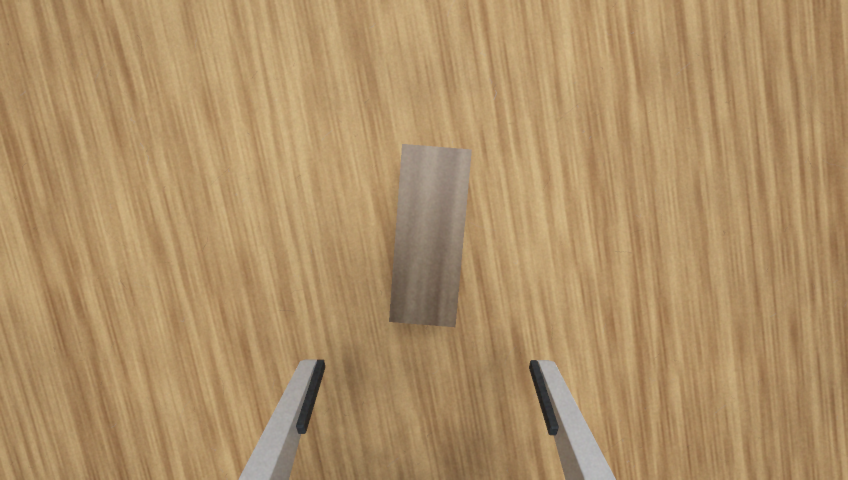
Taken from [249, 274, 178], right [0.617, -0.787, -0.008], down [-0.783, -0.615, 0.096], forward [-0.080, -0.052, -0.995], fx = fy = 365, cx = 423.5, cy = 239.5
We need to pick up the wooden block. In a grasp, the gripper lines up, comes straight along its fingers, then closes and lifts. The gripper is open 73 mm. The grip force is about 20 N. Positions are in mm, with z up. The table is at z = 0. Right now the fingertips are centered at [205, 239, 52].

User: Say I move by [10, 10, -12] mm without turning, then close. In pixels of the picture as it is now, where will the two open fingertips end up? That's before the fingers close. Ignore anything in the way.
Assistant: [328, 313] and [517, 313]

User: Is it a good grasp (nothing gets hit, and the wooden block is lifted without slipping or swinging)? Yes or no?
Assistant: No
